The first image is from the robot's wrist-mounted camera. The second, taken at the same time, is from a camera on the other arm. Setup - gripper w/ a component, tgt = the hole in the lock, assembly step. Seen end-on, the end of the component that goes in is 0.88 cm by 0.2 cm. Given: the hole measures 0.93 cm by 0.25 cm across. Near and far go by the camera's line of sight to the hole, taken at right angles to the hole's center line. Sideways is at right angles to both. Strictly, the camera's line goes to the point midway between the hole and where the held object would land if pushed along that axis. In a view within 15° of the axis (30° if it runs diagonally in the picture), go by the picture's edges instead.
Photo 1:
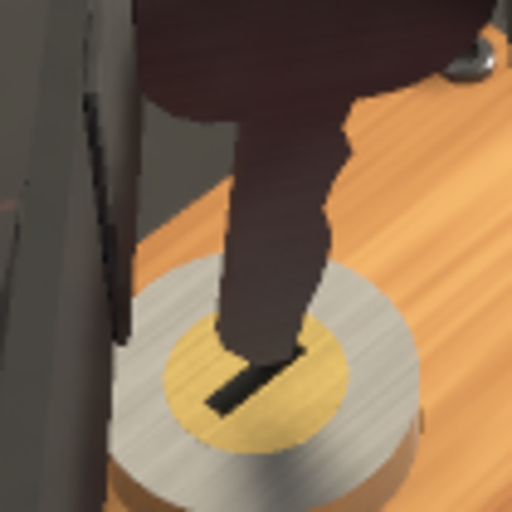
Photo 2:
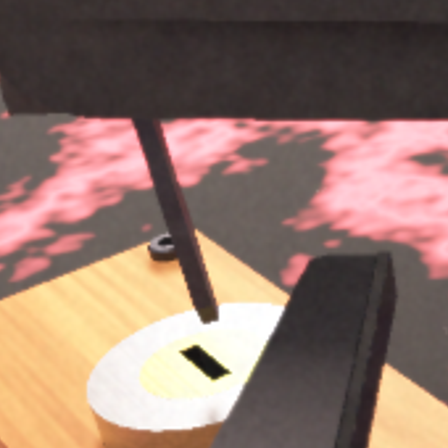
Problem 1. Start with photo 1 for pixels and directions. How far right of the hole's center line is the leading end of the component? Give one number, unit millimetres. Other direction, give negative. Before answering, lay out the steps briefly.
Tip at (269, 354), hole at (255, 376)
Gap along the axis ≈ 4.9 mm
Pushed straight in, it lands at (272, 392)
Its miss has a component of 14.8 px right
Scale that way ≈ 12.5 px/mm
Offset = 14.8 / 12.5 = 1.2 mm
Answer: 1.2
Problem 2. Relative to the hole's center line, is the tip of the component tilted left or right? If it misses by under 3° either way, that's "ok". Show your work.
Tip at (269, 354)
30 mm back along its center line: (307, 61)
If it were straight, that would be at (249, 90)
The difference has a component of 60.9 px right
At about 14.25 px/mm, that's 60.9 / 14.25 = 4.3 mm
Its tail end leans asin(4.3 / 30) = 8° that way, so its tip points left
Answer: left
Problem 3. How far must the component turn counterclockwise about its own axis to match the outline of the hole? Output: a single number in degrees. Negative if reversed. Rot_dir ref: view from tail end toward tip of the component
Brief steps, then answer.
Across its tip, its midline runs from (253, 357) to (284, 350)
Matched to the hole, that would run from (256, 362) to (281, 346)
So it's rolled about 23° clockwise
Answer: 23
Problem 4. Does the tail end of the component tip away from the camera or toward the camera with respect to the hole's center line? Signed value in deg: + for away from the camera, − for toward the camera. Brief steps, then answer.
If it were straight, the component would be seen about 37° from end-on
It's seen about 43° from end-on
Its tail end leans 43 - 37 = 6° away from the camera, so its tip points toward the camera
Answer: 6
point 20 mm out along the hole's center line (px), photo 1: (242, 213)
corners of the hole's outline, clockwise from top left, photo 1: (202, 401), (287, 333), (308, 351), (223, 419)
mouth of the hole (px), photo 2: (204, 362)
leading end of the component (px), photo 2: (211, 319)
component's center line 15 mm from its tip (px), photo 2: (171, 195)
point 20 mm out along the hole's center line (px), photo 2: (159, 207)
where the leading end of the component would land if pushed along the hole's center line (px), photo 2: (221, 355)
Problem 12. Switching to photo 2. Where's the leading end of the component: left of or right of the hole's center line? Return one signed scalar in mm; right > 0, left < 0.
2.0
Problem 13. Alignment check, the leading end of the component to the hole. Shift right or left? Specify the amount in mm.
2.0 mm left
